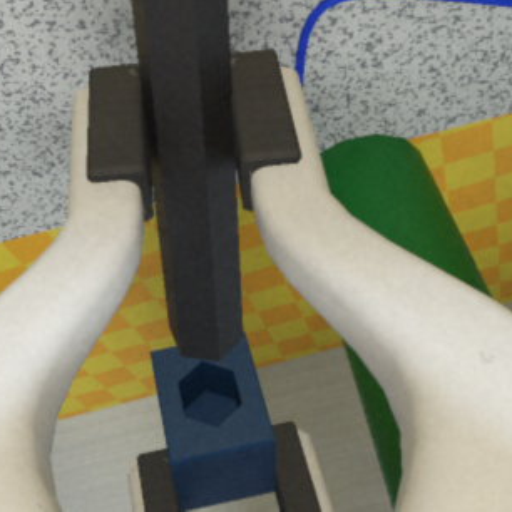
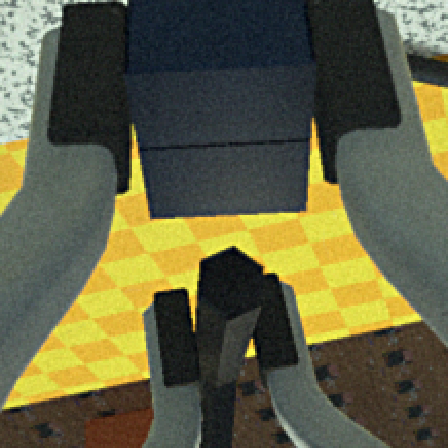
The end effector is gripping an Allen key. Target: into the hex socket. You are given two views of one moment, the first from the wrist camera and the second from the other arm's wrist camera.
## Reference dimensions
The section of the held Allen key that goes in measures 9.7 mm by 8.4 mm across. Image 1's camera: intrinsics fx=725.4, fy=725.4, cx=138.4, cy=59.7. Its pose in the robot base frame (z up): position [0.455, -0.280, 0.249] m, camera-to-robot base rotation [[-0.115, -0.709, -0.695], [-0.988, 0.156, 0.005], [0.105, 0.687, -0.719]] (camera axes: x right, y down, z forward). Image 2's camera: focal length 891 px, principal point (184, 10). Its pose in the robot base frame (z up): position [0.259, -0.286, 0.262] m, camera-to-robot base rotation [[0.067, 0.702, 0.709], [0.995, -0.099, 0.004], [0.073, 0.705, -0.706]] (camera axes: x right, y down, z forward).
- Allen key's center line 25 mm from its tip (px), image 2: (224, 319)
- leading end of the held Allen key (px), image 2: (230, 281)
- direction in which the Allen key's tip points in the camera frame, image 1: [0.10, 0.87, 0.48]
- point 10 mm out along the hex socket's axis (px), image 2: (227, 196)
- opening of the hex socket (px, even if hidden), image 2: (224, 146)
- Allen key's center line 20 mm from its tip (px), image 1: (196, 215)
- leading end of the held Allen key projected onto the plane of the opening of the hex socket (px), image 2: (224, 169)

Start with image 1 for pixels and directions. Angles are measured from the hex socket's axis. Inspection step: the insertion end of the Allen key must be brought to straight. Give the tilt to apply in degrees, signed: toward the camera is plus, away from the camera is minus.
-14°
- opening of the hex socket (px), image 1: (209, 393)
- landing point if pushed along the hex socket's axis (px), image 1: (215, 412)

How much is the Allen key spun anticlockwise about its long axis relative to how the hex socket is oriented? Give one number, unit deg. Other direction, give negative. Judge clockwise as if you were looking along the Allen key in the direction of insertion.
8

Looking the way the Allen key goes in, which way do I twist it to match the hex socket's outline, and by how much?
Clockwise, 8°

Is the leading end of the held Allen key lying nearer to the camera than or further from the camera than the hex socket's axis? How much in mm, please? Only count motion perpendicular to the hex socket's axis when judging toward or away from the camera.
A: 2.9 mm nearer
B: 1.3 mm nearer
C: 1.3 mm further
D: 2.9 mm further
A
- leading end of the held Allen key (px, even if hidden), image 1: (206, 335)
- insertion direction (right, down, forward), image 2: [-0.07, -0.69, -0.72]

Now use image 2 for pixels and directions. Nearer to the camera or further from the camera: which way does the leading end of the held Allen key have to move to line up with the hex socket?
further

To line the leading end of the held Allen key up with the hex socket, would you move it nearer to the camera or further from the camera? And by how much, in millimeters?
3.0 mm further
